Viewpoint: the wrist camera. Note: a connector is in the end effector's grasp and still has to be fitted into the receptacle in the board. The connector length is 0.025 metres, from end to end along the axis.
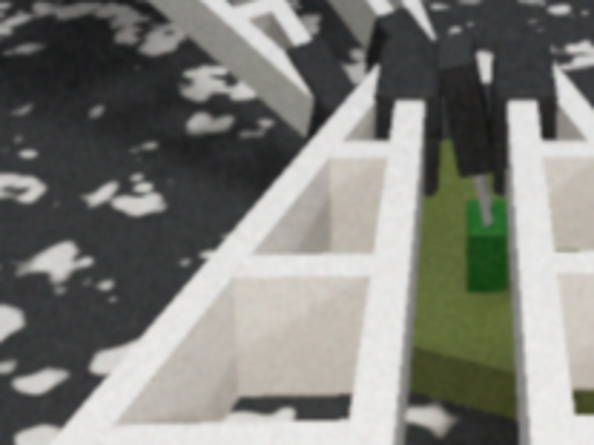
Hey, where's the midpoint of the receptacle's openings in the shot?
(486, 215)
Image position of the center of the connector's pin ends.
(487, 213)
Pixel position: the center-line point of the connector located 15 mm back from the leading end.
(468, 116)
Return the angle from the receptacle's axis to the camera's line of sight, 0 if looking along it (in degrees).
59
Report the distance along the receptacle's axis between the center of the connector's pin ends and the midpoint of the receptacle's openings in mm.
11.7 mm
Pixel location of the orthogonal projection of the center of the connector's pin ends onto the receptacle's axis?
(488, 143)
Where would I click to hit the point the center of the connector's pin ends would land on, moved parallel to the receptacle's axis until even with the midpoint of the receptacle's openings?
(486, 292)
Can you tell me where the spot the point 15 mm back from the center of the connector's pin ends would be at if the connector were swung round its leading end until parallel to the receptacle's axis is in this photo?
(489, 107)
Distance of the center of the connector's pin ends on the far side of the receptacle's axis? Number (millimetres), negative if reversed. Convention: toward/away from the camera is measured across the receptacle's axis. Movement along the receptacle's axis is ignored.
-18.8
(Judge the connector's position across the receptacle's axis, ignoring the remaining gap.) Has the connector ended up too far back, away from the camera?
No
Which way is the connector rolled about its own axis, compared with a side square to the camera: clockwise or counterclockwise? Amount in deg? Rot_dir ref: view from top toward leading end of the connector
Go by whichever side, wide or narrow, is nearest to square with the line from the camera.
Hard to tell from this view: somewhere between 24° clockwise and 15° counterclockwise. I'd look again from closer, or from another side.
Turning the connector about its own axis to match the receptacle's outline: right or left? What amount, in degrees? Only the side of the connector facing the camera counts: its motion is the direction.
Unclear from this view: probably between 18° left and 21° right. I'd look again from closer, or from another side.
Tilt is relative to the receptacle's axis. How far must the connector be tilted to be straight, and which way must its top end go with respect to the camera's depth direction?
7 degrees, top end away from the camera
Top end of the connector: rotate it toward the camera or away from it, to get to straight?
Away
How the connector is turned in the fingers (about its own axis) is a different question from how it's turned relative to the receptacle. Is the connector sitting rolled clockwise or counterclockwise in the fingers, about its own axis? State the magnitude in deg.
Can't tell exactly from this view: probably between 21° clockwise and 18° counterclockwise. I'd look again from closer, or from another side.
